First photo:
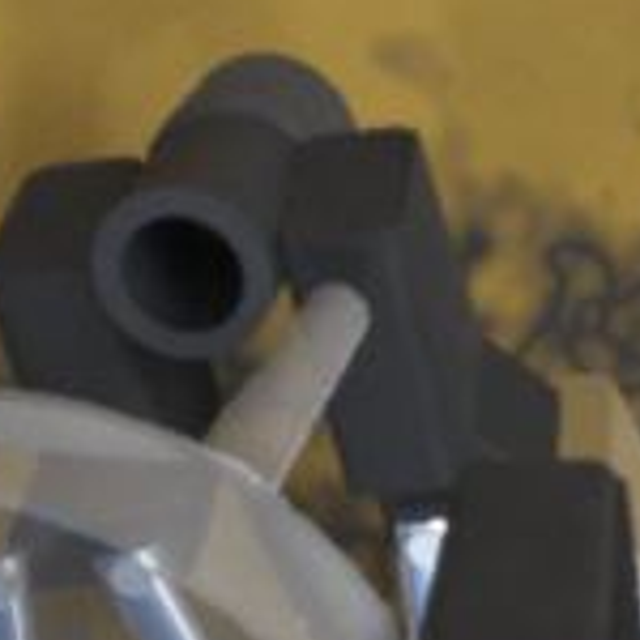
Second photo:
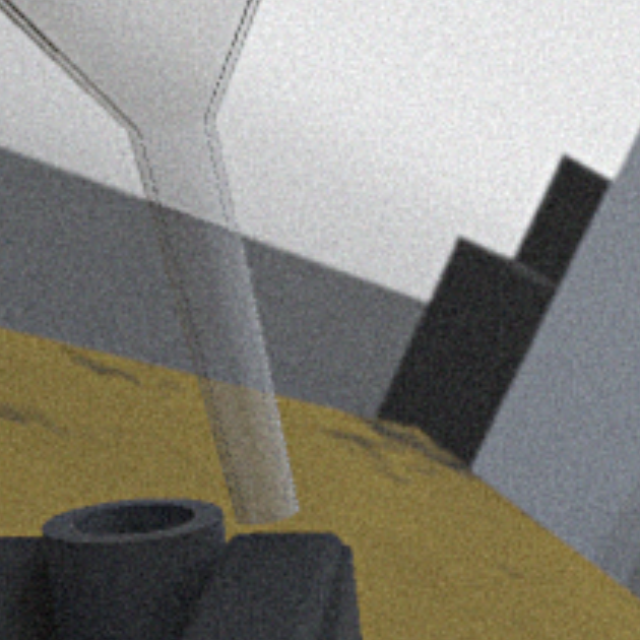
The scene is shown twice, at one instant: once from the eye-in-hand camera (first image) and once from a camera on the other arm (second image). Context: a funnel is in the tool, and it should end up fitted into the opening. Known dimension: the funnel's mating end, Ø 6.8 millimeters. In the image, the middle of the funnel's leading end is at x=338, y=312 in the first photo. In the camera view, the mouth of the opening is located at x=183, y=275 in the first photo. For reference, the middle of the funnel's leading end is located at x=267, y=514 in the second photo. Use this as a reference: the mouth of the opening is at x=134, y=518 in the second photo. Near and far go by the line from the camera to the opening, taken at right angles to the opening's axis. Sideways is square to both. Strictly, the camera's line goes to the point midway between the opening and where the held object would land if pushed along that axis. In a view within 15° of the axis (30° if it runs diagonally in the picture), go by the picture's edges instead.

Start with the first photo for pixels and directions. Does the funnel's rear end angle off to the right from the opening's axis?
no
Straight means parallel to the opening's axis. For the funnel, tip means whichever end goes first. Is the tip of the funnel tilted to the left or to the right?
The tip is tilted to the right.
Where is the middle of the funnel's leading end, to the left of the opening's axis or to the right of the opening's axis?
right
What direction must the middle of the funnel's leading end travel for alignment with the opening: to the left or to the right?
left
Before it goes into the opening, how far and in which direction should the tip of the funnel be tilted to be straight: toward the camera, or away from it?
7° away from the camera
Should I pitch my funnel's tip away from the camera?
Yes.
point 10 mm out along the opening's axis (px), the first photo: x=155, y=316
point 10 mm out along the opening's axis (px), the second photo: x=119, y=410
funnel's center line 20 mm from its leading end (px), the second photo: x=211, y=284
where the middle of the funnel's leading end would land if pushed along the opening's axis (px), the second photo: x=269, y=529
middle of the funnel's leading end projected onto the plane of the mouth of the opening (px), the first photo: x=340, y=306
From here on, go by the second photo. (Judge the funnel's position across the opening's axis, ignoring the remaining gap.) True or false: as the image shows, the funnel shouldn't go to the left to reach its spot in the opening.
False
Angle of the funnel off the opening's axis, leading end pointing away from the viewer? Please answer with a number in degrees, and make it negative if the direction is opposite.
1
